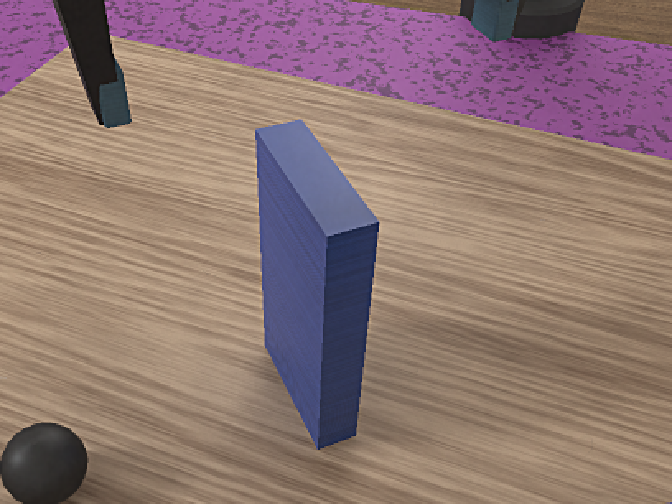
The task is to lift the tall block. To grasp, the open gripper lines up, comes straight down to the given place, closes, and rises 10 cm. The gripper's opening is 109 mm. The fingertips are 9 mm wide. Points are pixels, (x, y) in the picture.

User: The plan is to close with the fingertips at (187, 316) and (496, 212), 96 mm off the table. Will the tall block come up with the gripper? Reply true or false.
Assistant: true
